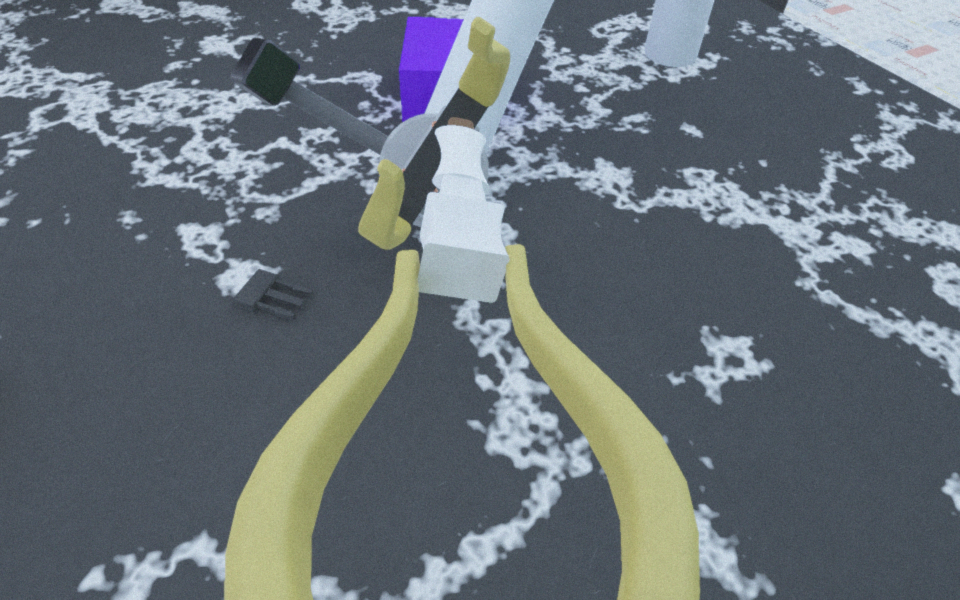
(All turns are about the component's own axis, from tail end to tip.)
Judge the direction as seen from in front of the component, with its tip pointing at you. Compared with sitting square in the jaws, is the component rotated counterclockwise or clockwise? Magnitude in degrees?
15° counterclockwise
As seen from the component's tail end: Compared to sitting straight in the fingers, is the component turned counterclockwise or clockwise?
clockwise
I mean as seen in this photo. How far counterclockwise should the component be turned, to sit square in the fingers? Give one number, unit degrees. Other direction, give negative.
15
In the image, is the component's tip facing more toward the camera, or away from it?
away
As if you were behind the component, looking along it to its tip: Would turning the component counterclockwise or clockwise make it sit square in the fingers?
counterclockwise
